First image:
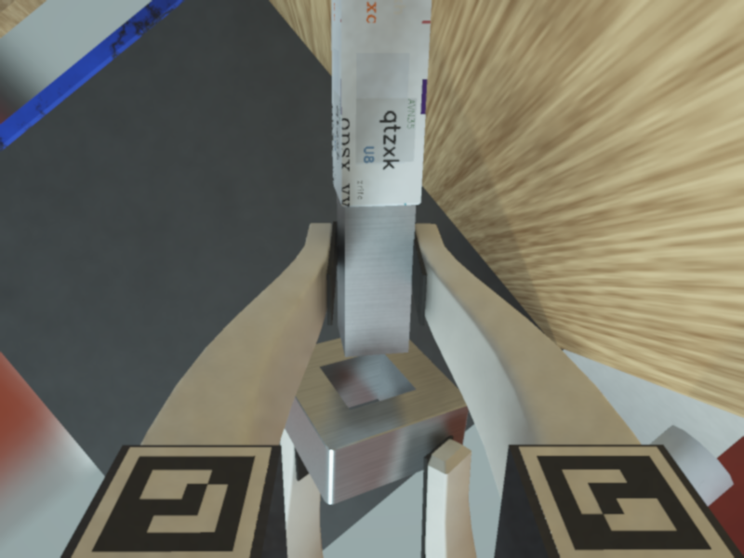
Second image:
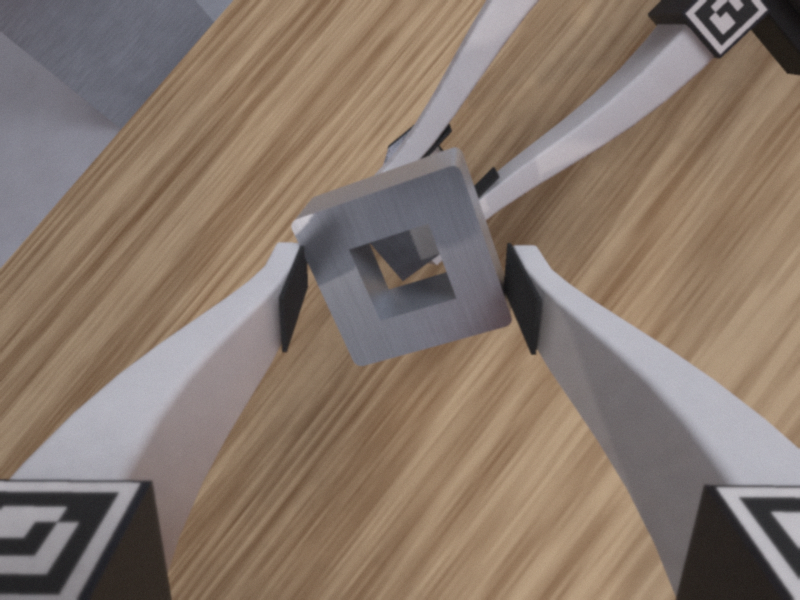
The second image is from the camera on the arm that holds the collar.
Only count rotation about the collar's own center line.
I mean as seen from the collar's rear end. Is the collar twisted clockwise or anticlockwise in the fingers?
Anticlockwise
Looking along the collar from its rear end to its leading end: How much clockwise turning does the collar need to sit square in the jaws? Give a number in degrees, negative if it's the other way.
21.9
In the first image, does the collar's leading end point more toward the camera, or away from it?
Toward
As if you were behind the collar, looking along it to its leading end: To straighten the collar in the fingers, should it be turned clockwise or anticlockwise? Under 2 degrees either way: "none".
Clockwise
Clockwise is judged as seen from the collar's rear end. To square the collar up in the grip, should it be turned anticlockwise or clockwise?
Clockwise
